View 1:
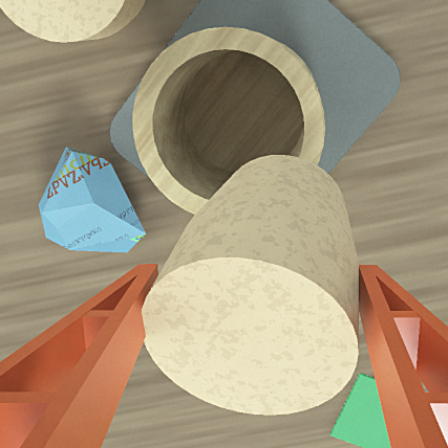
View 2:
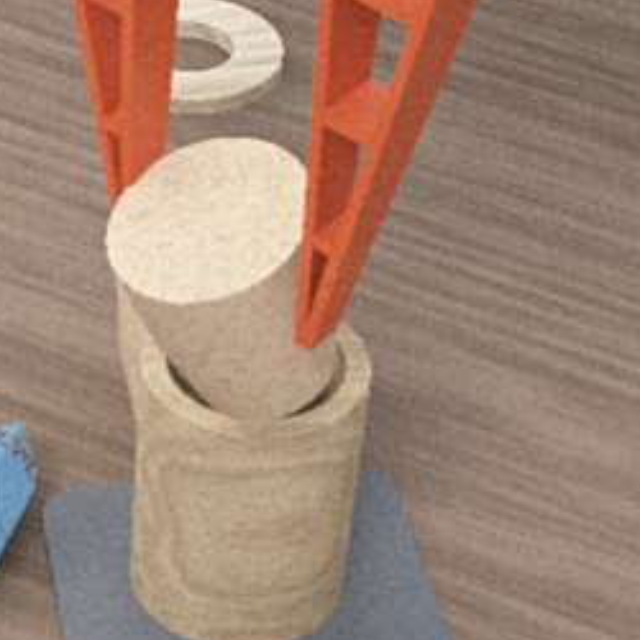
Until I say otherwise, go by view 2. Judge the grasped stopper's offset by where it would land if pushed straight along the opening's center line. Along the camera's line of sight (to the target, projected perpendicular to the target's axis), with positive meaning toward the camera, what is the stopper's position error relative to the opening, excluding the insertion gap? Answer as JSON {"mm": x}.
{"mm": 19.4}

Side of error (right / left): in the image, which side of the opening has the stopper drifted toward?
Right

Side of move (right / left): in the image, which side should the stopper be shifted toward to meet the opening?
Left

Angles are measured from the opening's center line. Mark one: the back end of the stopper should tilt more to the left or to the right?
right

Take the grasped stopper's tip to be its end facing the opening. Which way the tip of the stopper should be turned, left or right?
It should be turned to the left.

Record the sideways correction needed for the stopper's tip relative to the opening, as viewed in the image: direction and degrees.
Left, 17.6°

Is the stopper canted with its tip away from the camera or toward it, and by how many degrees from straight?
Tip away from the camera, 13.3°

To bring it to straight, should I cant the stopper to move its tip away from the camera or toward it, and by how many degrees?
Tip toward the camera, 13.3°

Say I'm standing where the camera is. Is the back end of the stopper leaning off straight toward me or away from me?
Toward
